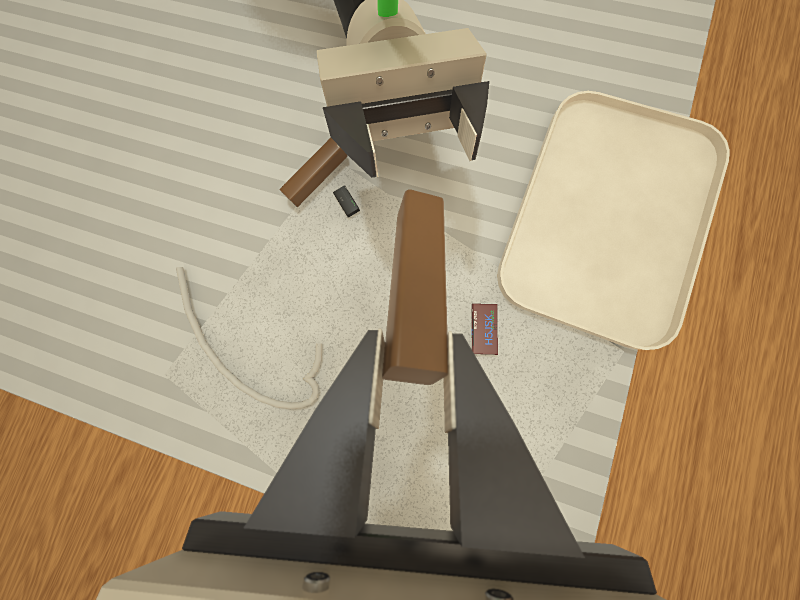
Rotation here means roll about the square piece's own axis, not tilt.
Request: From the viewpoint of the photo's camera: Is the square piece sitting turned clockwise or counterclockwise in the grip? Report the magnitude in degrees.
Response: clockwise, 16°
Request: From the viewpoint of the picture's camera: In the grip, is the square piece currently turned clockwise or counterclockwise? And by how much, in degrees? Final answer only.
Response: clockwise, 16°
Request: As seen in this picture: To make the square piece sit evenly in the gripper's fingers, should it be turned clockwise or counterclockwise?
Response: counterclockwise
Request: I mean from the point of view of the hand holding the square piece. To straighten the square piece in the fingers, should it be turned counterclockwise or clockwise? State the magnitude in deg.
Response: counterclockwise, 16°
